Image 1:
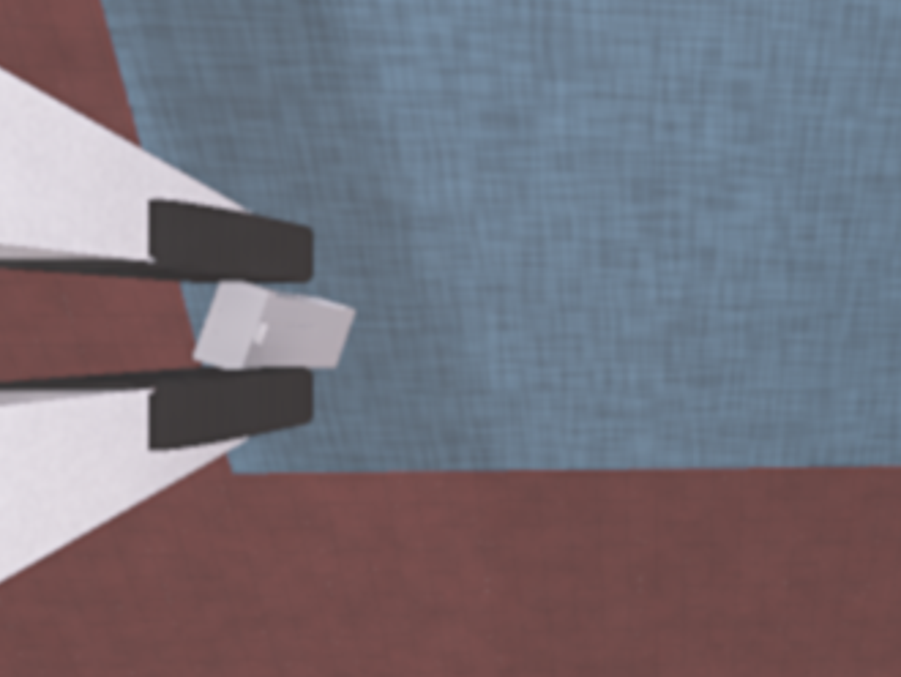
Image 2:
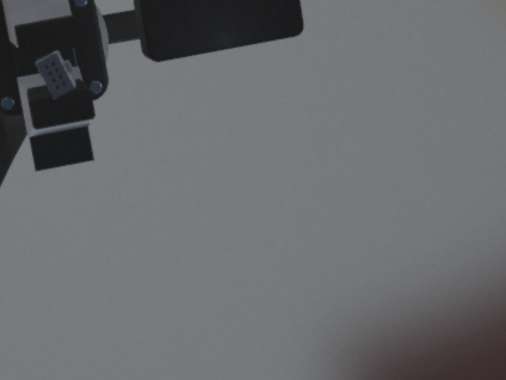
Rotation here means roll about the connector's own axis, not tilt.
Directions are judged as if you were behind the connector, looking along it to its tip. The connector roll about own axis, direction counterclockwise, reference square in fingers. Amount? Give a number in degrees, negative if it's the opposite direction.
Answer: -17.8
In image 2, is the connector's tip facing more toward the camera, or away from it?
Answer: Toward
